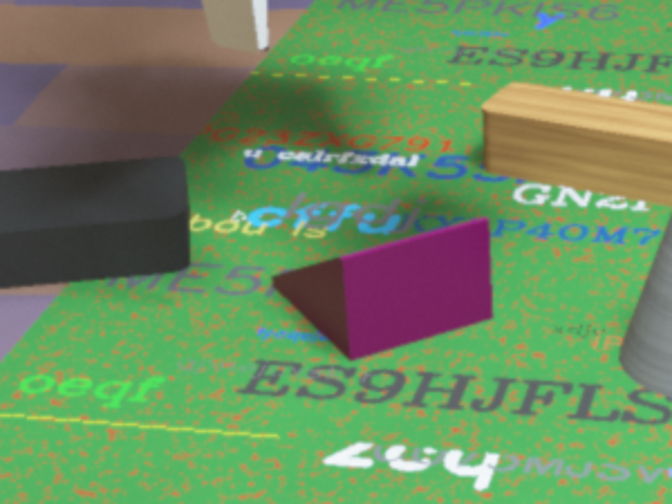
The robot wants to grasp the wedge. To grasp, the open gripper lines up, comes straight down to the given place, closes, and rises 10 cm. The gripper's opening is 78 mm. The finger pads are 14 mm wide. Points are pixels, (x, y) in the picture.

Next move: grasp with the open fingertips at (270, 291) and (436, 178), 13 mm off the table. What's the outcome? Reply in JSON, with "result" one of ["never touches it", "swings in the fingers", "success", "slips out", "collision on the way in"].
{"result": "slips out"}
